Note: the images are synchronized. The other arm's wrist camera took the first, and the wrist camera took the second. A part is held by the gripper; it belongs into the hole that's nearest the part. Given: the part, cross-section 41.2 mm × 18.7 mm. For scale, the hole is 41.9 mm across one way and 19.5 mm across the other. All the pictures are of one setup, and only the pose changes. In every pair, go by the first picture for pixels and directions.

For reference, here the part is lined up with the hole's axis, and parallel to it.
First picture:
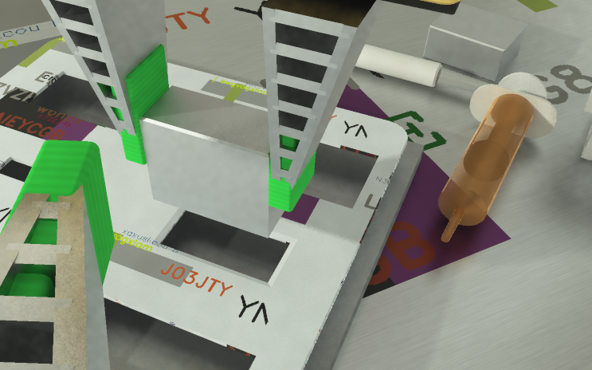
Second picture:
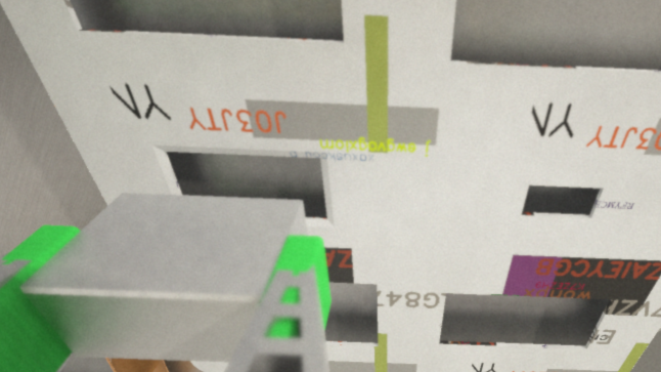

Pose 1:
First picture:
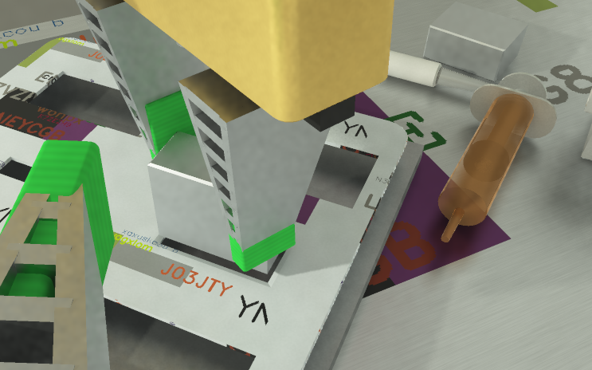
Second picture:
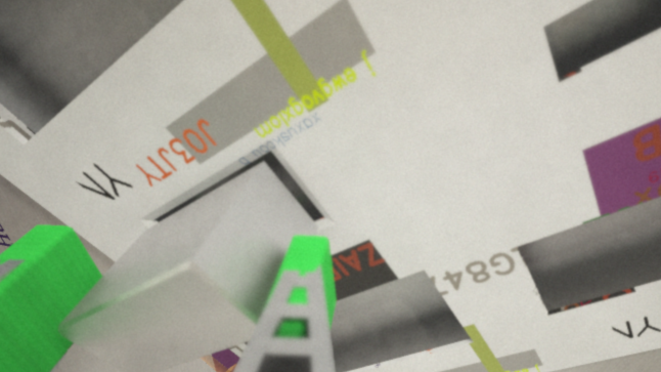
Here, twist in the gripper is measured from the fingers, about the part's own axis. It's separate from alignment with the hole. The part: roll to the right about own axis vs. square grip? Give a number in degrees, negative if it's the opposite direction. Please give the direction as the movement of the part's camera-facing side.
31

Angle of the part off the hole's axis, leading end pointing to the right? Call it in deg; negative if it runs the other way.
0

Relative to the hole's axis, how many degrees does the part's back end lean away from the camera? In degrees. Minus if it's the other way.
0

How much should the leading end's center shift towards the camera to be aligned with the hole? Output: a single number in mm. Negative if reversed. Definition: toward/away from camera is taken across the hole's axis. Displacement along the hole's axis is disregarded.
0

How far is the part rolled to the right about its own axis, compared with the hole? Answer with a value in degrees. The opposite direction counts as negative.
0
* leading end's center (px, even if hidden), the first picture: [224, 236]
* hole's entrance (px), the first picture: [224, 241]
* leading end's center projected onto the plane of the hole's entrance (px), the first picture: [224, 241]

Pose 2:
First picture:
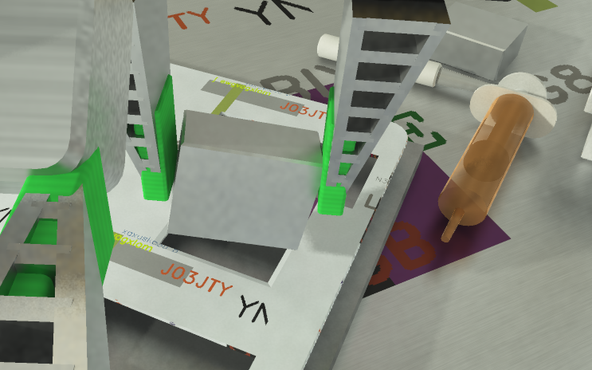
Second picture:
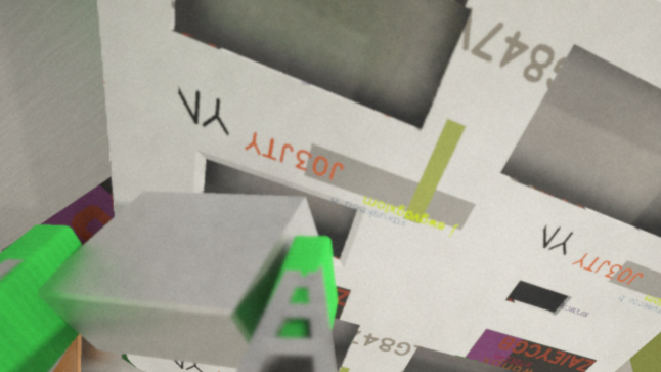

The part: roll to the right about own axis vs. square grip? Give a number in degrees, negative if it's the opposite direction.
7

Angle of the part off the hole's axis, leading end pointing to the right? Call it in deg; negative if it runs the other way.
-13

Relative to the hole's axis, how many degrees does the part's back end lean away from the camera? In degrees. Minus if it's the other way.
6

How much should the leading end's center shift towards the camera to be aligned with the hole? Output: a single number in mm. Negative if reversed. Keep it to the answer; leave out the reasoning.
-8

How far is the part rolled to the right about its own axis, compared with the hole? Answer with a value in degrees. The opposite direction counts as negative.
27
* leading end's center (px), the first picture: [232, 223]
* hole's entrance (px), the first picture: [224, 241]
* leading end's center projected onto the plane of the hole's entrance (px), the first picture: [234, 258]
